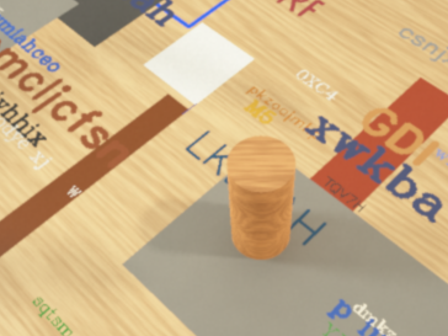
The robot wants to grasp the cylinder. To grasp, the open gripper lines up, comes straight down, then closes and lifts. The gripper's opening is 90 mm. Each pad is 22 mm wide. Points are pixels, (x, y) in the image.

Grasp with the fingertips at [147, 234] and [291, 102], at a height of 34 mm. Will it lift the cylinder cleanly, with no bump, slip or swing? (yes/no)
no
